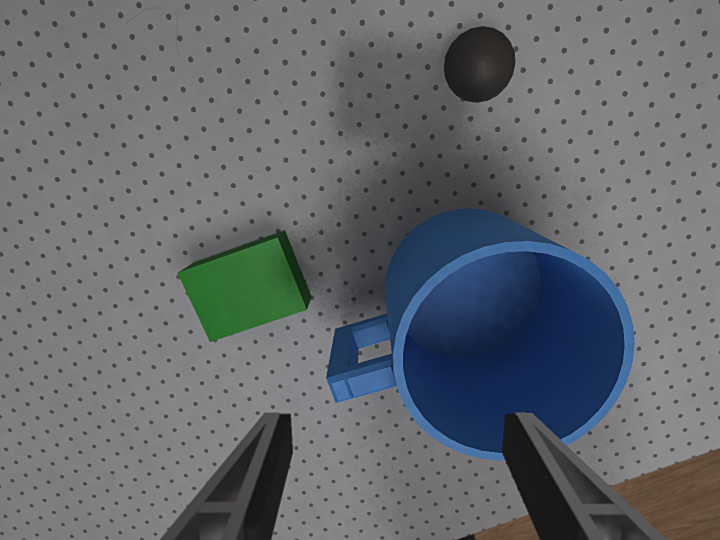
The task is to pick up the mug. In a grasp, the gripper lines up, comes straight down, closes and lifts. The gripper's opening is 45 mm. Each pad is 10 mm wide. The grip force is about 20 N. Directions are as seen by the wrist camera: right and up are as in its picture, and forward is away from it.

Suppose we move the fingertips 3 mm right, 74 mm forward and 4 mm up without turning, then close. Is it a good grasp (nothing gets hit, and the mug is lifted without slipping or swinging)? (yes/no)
yes

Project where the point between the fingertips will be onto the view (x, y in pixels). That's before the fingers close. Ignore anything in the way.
(390, 352)

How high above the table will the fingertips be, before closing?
79 mm

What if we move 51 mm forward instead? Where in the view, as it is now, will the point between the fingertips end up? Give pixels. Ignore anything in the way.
(384, 376)

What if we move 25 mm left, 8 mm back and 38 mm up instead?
(270, 255)

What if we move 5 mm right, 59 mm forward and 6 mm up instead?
(398, 352)

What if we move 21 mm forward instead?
(390, 404)
